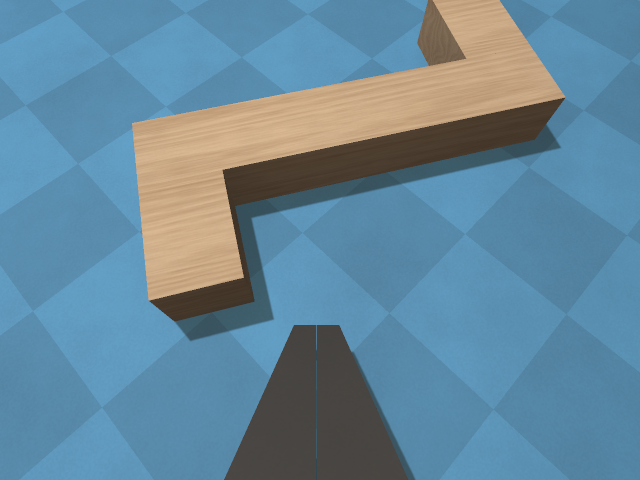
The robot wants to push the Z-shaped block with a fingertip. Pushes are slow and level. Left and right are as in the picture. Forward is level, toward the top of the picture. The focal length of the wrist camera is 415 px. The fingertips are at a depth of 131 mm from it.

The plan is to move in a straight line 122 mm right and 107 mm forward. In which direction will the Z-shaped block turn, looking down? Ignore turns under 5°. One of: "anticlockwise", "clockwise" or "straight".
straight

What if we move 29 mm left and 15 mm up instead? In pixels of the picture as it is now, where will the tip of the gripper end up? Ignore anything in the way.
(214, 326)
